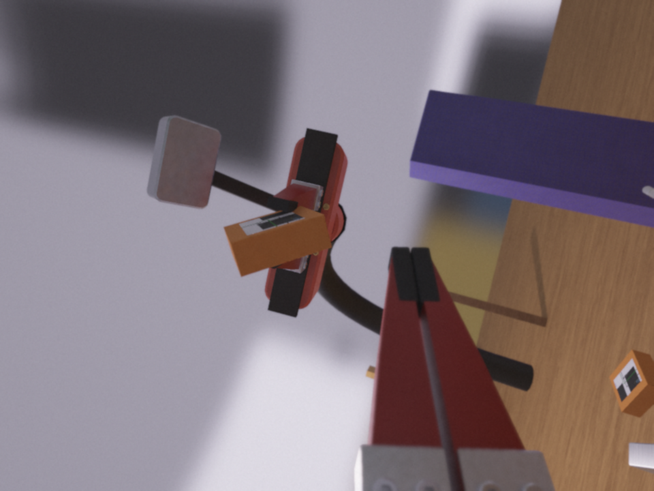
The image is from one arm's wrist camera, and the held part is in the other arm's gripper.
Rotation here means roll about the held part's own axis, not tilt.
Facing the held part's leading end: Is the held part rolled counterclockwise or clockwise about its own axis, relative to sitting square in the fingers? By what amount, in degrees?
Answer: Counterclockwise, 27 degrees
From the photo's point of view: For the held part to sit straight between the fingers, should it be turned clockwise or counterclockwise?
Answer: Clockwise
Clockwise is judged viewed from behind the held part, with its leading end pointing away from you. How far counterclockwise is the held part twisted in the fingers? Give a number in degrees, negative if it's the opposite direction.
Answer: -27
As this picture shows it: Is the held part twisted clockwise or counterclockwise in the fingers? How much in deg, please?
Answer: Counterclockwise, 27 degrees
